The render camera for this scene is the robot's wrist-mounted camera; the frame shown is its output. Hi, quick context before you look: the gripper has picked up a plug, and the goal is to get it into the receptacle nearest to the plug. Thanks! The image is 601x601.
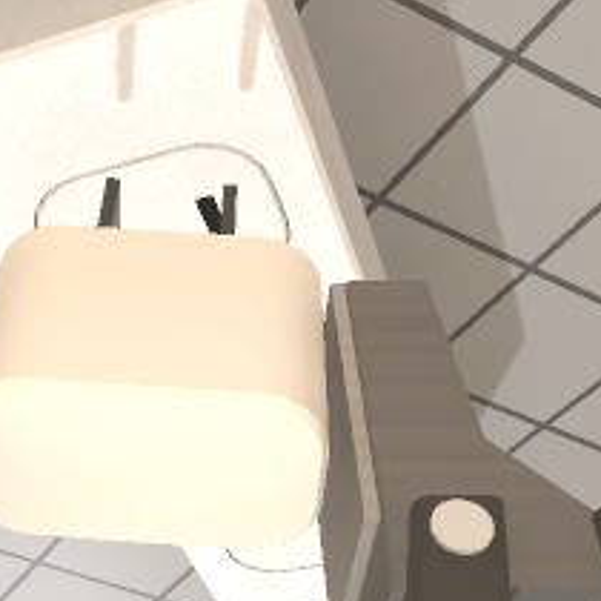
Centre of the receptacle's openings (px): (162, 231)
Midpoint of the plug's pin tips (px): (171, 204)
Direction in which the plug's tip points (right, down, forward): [0.09, -0.63, 0.77]
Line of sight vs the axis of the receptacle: 44°
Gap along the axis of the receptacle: 6.6 mm
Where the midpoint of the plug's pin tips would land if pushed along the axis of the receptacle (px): (171, 164)
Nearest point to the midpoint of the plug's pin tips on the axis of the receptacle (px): (162, 271)
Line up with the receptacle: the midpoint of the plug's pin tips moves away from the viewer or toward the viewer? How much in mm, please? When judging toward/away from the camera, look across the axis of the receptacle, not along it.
10.5 mm away
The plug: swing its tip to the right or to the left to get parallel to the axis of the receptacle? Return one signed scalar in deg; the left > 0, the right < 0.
4
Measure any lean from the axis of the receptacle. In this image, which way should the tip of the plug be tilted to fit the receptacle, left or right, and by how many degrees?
Left, 4 degrees
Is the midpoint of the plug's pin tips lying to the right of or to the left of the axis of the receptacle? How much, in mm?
1.0 mm right
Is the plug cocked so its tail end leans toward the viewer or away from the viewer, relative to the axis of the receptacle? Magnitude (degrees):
10° toward
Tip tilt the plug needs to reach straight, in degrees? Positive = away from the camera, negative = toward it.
-10°
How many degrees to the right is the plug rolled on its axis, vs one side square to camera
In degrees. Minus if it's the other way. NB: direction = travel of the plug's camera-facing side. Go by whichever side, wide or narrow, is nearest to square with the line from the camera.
-4
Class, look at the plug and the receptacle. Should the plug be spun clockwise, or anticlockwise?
anticlockwise
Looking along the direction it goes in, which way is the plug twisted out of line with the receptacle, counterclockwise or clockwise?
It's twisted 21° clockwise out of line.
